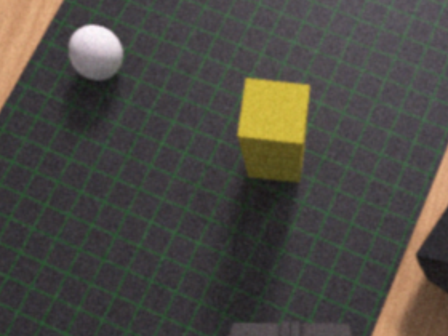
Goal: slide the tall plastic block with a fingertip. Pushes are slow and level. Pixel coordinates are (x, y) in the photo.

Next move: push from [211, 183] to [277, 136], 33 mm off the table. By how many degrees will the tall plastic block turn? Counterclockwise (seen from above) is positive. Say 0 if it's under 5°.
0

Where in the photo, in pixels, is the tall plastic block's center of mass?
[275, 135]
